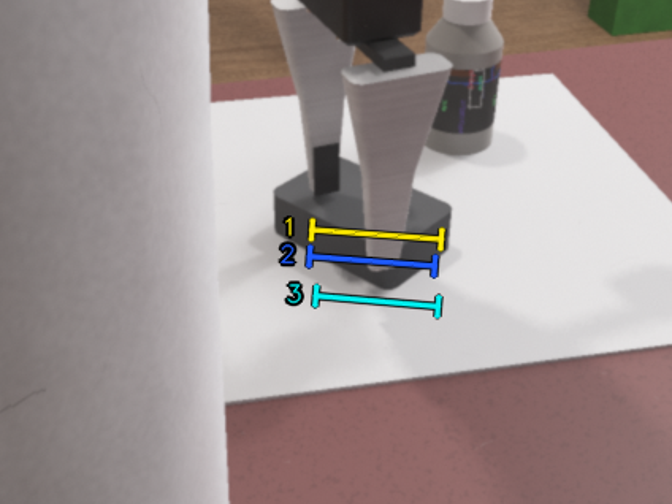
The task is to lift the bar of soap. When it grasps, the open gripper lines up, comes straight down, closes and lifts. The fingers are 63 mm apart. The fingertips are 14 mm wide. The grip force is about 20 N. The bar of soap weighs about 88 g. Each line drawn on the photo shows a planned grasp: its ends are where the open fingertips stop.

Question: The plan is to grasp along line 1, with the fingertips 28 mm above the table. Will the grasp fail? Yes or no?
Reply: Yes
